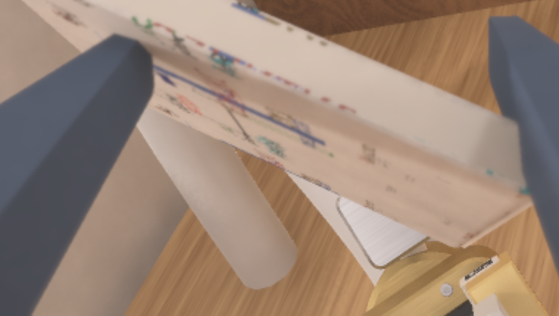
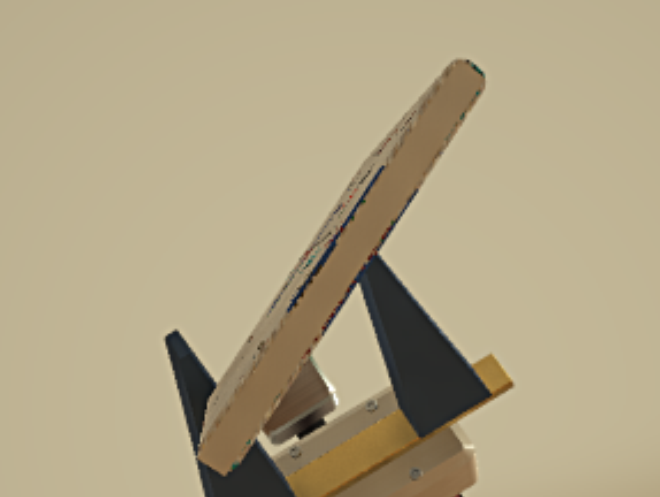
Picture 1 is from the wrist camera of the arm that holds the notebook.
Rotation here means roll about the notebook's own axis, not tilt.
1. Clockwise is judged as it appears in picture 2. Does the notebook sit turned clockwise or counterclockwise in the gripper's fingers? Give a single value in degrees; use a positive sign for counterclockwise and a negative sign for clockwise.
+26

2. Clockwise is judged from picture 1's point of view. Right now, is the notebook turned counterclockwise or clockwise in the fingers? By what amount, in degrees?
Clockwise, 26 degrees

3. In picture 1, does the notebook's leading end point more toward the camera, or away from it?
Away

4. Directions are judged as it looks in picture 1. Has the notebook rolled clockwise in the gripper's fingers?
Yes
